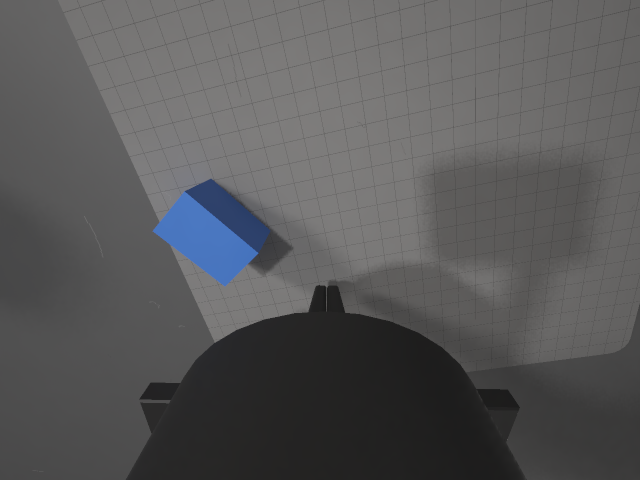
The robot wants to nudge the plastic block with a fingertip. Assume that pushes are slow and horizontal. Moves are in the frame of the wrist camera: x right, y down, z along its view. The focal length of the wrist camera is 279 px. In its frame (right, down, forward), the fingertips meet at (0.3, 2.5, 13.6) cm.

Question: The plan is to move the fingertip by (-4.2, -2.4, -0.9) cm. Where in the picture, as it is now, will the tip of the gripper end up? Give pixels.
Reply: (235, 240)

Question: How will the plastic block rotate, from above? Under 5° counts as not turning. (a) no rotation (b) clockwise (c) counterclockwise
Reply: a

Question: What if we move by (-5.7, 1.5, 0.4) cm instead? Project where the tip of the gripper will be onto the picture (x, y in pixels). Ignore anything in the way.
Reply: (213, 318)
